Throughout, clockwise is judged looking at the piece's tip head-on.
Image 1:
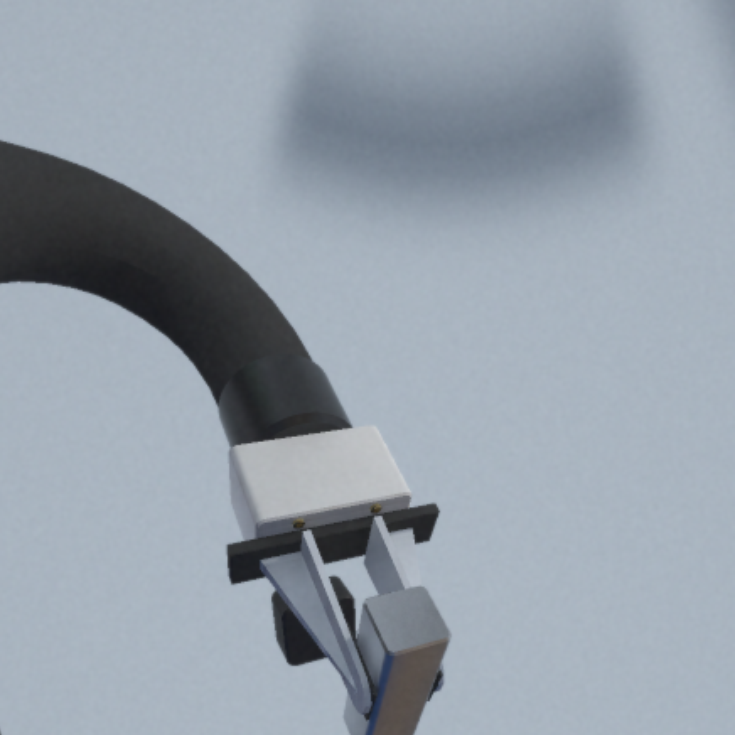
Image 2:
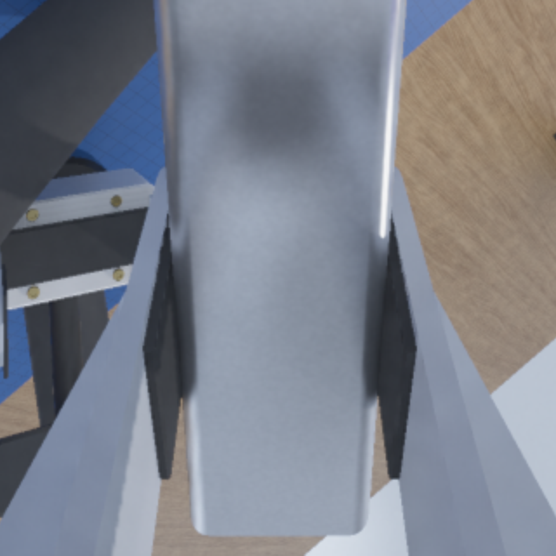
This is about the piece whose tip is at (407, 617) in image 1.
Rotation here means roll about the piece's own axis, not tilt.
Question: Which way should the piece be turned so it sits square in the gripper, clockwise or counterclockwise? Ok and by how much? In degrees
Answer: 0°

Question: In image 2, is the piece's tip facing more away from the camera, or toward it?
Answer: Away
